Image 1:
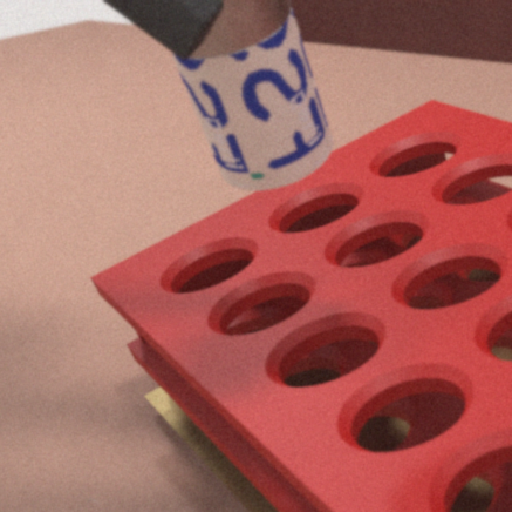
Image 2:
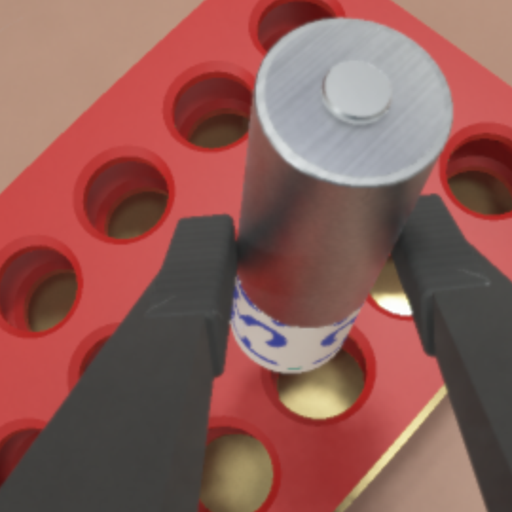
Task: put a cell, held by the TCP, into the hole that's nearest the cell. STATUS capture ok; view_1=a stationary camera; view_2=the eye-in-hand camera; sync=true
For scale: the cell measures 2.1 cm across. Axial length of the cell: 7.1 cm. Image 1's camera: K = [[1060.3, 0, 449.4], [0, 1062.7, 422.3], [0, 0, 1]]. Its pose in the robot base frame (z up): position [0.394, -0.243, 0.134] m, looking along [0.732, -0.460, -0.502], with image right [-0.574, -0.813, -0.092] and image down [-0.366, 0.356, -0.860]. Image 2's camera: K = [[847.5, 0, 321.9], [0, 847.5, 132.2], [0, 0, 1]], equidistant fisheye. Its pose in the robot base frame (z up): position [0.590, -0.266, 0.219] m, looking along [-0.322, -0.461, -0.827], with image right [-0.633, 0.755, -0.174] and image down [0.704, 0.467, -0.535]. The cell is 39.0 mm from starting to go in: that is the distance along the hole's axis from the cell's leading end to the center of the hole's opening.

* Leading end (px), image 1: [277, 157]
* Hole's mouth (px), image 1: [325, 348]
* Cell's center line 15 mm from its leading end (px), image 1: [250, 82]
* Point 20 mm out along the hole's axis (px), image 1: [290, 262]
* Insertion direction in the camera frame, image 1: [0.26, 0.77, 0.58]
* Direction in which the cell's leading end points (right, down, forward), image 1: [0.19, 0.67, 0.72]
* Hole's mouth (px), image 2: [318, 369]
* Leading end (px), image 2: [289, 316]
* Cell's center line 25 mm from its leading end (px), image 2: [305, 262]
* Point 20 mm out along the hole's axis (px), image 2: [316, 353]
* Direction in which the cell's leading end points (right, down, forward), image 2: [-0.13, 0.51, 0.85]
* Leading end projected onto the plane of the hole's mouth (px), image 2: [299, 354]
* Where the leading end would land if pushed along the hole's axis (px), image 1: [346, 334]
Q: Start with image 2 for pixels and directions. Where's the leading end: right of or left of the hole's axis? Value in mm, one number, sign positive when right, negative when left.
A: -4.2
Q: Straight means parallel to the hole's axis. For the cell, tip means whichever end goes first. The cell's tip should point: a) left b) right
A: b
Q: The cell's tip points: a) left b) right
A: a
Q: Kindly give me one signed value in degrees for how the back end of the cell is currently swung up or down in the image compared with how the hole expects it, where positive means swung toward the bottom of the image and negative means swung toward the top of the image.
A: -6°
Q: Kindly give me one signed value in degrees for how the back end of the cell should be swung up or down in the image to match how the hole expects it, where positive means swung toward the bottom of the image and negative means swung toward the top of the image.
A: +6°
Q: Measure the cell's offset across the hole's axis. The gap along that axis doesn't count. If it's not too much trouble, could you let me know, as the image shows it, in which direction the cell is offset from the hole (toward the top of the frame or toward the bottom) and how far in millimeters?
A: Toward the top of the frame, 3.3 mm
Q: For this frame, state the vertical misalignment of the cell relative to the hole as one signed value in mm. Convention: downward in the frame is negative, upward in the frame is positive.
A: +3.3 mm
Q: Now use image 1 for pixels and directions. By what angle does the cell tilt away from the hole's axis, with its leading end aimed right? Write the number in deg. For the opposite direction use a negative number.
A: -1
